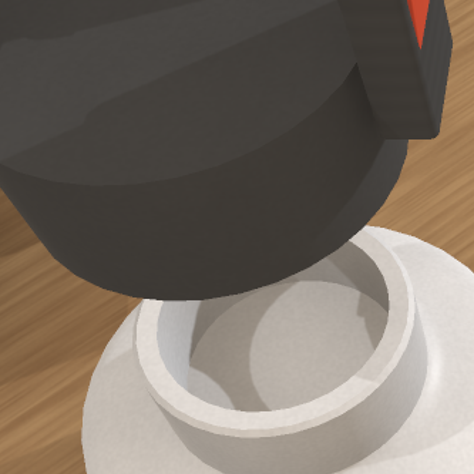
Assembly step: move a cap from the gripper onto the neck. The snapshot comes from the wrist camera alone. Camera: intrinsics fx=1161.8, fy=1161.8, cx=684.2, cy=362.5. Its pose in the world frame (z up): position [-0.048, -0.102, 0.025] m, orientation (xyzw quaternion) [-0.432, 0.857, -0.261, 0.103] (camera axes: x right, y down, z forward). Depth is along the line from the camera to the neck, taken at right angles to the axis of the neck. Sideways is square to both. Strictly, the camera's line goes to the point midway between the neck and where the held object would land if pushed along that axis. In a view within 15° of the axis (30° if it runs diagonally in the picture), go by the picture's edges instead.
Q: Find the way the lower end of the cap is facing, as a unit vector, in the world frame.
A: [-0.03, -0.04, -1.00]

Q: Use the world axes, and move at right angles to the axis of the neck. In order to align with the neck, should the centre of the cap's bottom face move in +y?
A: Yes

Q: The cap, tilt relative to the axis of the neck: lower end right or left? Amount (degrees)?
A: Right, 2.5°

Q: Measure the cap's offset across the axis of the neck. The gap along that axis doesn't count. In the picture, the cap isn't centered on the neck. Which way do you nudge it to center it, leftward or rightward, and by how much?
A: Leftward, 2.1 mm

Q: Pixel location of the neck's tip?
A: [274, 314]

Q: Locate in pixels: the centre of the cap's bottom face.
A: [221, 150]

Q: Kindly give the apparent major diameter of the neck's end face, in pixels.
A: 276 px

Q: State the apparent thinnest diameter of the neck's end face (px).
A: 210 px

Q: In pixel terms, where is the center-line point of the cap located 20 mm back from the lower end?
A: [165, 34]

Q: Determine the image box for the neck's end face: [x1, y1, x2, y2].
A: [136, 212, 407, 429]

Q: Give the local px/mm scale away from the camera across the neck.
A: 5.0

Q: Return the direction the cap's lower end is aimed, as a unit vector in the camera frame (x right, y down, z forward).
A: [0.00, 0.54, 0.84]

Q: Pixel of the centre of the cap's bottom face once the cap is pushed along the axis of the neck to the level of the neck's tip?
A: [287, 307]
